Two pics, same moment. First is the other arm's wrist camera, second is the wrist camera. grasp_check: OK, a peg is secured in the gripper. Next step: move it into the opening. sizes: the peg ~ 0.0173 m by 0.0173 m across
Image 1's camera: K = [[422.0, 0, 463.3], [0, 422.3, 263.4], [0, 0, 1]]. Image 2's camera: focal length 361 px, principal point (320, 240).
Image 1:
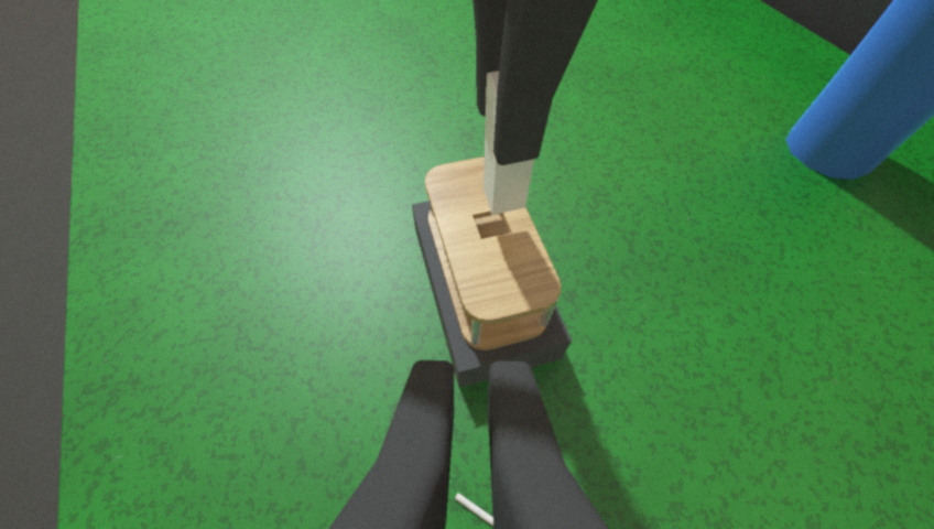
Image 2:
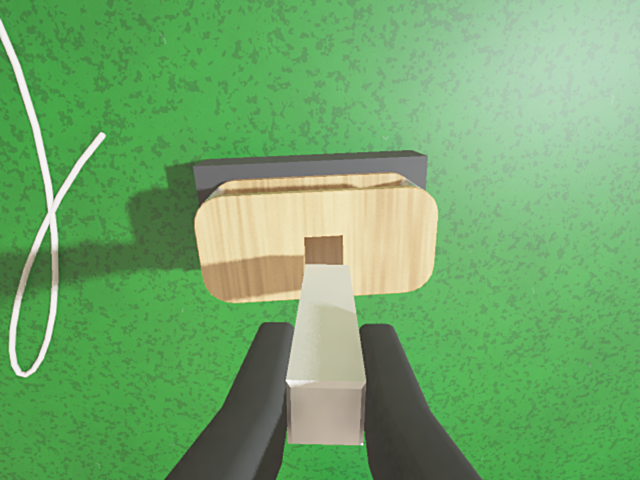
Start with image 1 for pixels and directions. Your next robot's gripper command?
Swing the peg's rear end 6 degrees further from the camera, pivoting on its tip. Twist it 2 degrees anticlockwise, as seen from its rear end. Move the peg 4.8 mm to the left and 1.8 mm nearer to the camera. Then slide it straight in.
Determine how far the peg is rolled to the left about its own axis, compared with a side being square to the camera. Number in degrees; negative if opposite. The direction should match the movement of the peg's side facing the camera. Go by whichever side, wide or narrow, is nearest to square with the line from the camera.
-21
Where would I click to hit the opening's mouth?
(491, 223)
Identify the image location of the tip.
(503, 199)
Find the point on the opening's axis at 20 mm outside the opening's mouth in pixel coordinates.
(494, 199)
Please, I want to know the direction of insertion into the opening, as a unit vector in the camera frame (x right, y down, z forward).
[-0.01, 0.54, 0.84]
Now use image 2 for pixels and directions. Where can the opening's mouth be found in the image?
(324, 254)
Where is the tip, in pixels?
(327, 283)
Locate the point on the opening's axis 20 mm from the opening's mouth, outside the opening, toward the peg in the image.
(327, 273)
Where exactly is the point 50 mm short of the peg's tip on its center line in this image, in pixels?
(326, 358)
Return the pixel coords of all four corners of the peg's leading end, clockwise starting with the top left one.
(308, 266), (346, 266), (345, 300), (308, 300)
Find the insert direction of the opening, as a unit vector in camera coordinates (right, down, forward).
[-0.06, -0.35, 0.94]
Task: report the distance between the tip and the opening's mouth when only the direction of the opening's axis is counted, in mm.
18.8 mm
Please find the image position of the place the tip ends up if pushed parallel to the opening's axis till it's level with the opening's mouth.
(323, 264)
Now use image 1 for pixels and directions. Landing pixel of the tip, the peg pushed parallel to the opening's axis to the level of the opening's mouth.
(500, 221)
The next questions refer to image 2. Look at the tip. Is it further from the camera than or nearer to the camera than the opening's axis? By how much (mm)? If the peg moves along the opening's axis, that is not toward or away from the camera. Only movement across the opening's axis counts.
Further, 5.1 mm
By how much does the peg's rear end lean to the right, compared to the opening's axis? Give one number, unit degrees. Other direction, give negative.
-4
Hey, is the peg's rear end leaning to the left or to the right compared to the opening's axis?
Left
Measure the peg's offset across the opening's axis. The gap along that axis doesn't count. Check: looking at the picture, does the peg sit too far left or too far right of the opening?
Too far left
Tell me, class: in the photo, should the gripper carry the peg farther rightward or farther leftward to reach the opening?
It should carry it farther rightward.
